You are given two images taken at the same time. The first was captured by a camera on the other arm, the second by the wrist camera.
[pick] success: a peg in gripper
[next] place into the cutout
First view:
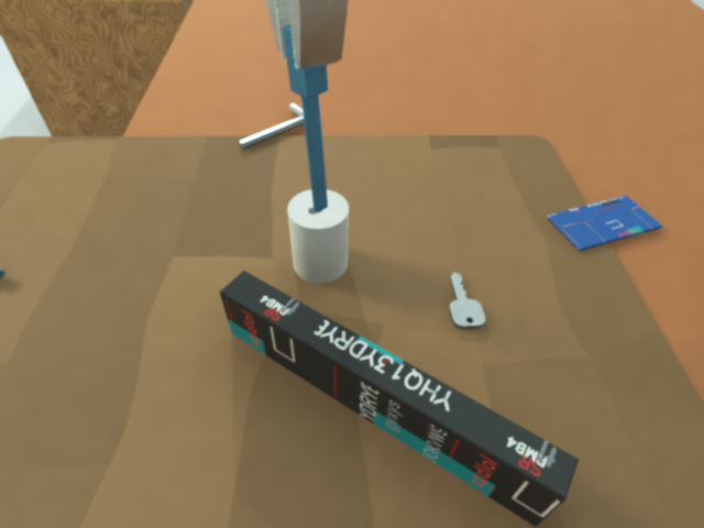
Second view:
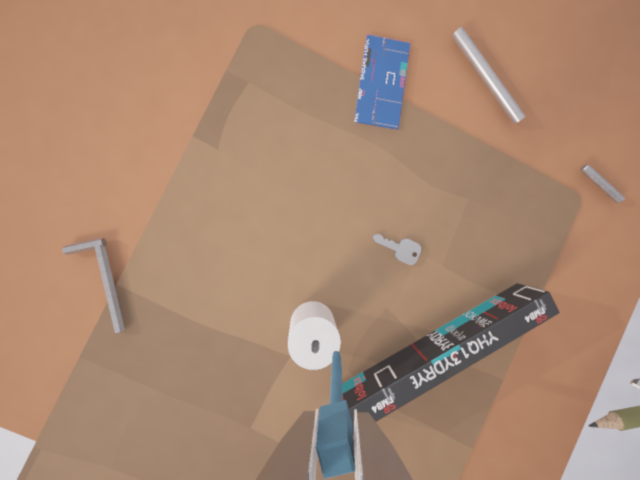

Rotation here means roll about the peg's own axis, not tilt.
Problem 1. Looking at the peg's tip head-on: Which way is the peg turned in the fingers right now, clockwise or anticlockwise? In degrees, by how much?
15.1° clockwise
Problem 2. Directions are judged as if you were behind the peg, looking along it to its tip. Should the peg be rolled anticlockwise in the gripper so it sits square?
No
